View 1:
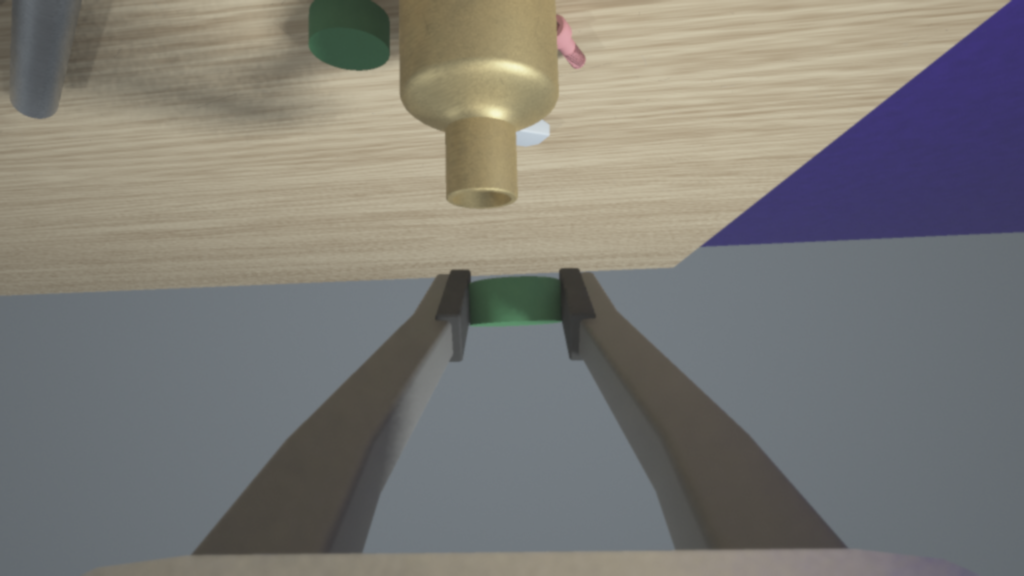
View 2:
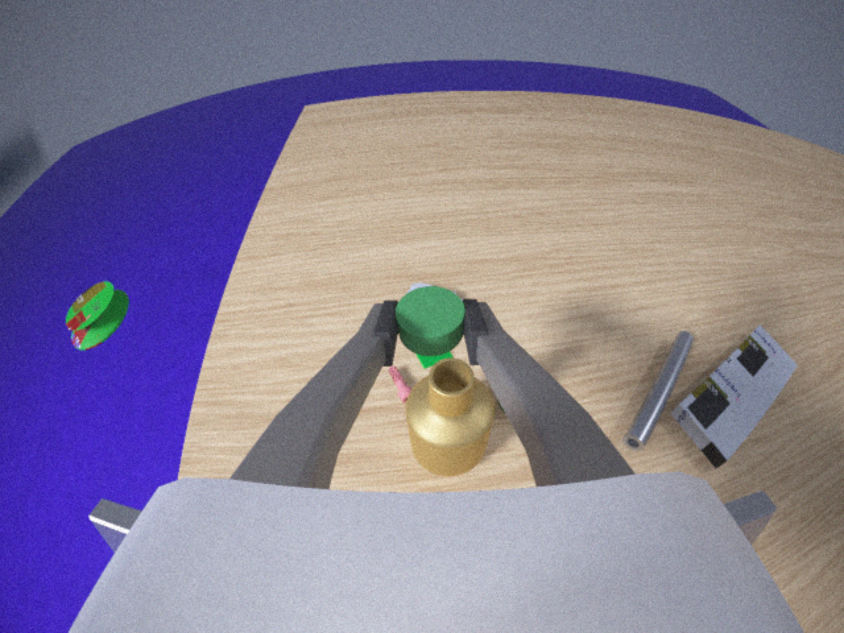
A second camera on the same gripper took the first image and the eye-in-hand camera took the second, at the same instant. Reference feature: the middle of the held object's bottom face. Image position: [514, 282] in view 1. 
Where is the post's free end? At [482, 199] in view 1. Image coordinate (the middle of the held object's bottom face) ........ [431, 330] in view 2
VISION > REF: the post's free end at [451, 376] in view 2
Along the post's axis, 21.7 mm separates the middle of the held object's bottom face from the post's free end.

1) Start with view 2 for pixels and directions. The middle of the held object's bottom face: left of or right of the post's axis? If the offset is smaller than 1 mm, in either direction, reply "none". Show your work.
Leading end at [431, 330], post at [451, 376]
Gap along the axis ≈ 21.7 mm
Pushed straight on, it lands at [432, 361]
Its miss has a component of 19.3 px left
Scale that way ≈ 2.34 px/mm
Offset = 19.3 / 2.34 = 8.2 mm
So: Left

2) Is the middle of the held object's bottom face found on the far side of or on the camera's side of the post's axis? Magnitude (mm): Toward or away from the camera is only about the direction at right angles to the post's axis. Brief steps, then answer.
View 2: leading end at [431, 330], post at [451, 376]
View 1: leading end at [514, 282], post at [482, 199]
Let g be the gap along the axis, d the offset away from view 2's camera, and s the offset to the right in view 2
s ≈ -8.3 mm
In view 2 it looks 17.6 mm out along the axis: 0.54 g + 0.84 d + 0.04 s = 17.6
In view 1 it looks 22.8 mm out along the axis: 0.96 g + 0.27 d + 0.01 s = 22.8
Solving: g = 21.8 mm, d = 7.4 mm
So: Far side, 7.4 mm

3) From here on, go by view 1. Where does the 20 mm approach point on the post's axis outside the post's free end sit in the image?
[483, 273]

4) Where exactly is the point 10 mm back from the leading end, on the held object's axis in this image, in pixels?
[515, 318]

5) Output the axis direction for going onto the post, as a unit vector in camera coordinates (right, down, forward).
[-0.03, -0.99, 0.11]

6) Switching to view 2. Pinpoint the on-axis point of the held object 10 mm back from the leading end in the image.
[430, 313]

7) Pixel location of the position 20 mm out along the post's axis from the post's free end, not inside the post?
[452, 348]

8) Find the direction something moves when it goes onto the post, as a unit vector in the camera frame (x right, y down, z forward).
[0.03, 0.67, 0.75]

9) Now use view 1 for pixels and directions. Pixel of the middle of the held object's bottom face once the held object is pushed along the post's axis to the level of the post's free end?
[512, 206]
